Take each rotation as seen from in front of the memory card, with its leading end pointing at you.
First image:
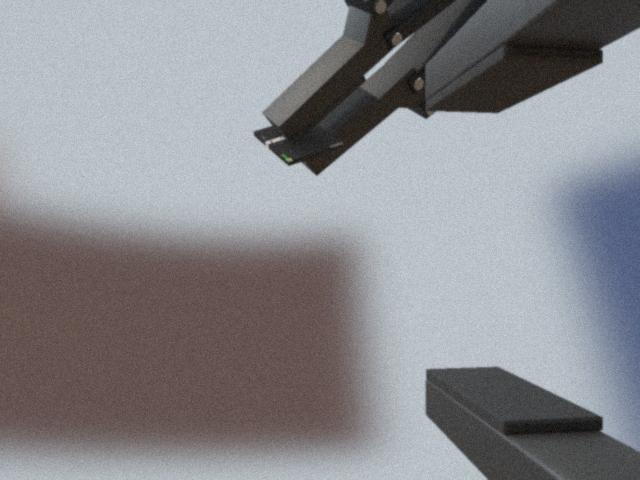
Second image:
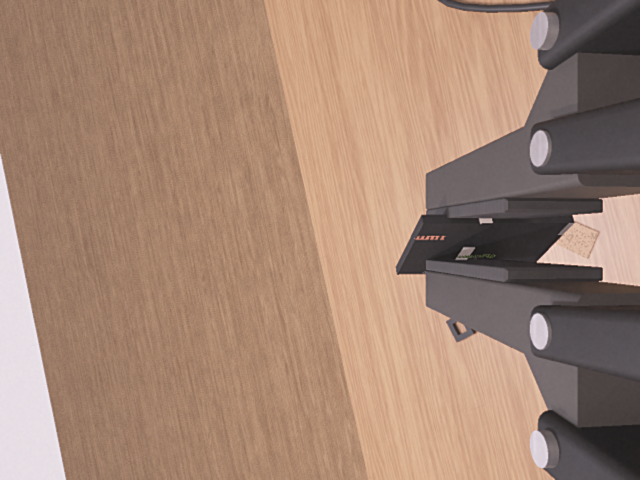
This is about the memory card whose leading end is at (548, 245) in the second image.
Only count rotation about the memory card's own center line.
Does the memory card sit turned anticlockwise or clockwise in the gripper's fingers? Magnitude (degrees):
Clockwise, 28 degrees

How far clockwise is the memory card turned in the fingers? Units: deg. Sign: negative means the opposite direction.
28
